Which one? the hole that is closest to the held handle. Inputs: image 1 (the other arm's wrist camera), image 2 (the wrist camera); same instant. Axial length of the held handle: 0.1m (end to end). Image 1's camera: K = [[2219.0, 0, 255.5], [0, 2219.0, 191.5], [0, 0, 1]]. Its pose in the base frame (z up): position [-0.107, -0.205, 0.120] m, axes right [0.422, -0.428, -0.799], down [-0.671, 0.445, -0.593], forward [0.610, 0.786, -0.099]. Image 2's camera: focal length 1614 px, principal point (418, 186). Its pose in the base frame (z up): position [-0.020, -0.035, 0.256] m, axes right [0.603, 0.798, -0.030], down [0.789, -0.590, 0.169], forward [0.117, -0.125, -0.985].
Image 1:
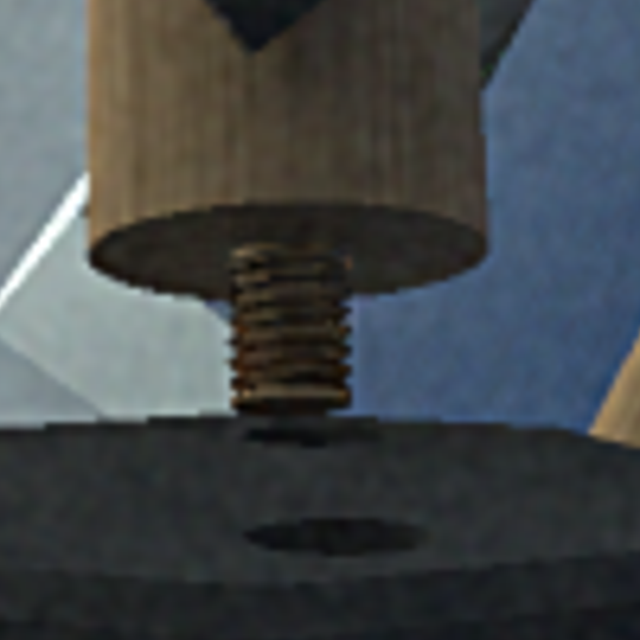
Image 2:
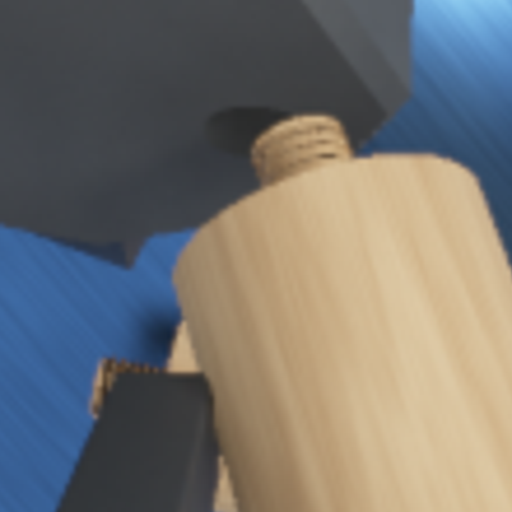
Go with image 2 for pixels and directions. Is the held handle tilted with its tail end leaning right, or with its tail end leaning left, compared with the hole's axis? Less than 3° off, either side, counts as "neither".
Right
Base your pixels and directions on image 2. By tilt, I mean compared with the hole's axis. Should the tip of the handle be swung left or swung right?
It should be swung right.
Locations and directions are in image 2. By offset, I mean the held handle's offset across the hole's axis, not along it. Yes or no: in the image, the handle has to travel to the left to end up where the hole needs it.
Yes
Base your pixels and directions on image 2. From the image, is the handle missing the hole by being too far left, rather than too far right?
No
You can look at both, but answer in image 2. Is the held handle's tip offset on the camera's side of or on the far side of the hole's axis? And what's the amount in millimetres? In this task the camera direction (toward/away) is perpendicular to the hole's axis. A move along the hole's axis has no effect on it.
Camera's side, 1.9 mm
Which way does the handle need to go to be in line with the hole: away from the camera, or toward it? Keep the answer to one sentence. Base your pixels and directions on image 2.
It needs to go away from the camera.
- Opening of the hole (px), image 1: (314, 435)
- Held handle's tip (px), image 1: (291, 407)
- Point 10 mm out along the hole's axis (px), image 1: (314, 304)
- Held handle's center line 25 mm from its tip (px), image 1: (284, 102)
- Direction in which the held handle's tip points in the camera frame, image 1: [0.02, 0.96, -0.28]
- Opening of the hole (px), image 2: (255, 133)
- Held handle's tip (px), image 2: (295, 139)
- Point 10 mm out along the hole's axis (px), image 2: (250, 218)
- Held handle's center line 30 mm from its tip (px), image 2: (382, 401)
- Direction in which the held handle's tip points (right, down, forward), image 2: [-0.31, -0.85, 0.43]
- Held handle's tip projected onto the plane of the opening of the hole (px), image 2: (296, 126)
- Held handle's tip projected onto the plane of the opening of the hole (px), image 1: (291, 427)
